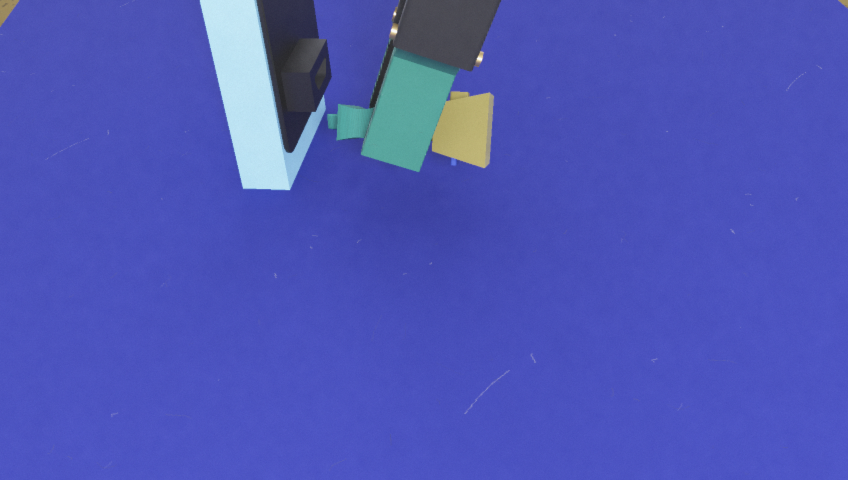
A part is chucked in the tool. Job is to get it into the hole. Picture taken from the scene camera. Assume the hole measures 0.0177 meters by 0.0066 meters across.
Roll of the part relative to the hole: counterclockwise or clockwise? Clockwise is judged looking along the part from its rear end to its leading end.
clockwise
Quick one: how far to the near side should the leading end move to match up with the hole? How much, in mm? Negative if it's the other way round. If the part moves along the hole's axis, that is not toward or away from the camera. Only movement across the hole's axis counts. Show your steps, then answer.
Leading end at (332, 121), hole at (321, 74)
Gap along the axis ≈ 8.9 mm
Pushed straight in, it lands at (307, 120)
Its miss has a component of 13.7 px to the near side
Scale that way ≈ 0.75 px/mm
Offset = 13.7 / 0.75 = 18.3 mm
Answer: -18.3
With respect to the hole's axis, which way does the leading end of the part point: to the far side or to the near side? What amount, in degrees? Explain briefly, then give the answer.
If it were straight, the part would be seen about 76° from end-on
It's seen about 77° from end-on
Its rear end leans 77 - 76 = 1° to the far side, so its leading end points to the near side
Answer: near side, 1°
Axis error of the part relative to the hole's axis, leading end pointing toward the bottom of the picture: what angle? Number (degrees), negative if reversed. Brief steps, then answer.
Leading end at (332, 121)
50 mm back along its center line: (473, 129)
If it were straight, that would be at (473, 124)
The difference has a component of 4.9 px toward the bottom of the picture
At about 2.92 px/mm, that's 4.9 / 2.92 = 1.7 mm
Its rear end leans asin(1.7 / 50) = 2° that way, so its leading end points toward the top of the picture
Answer: -2
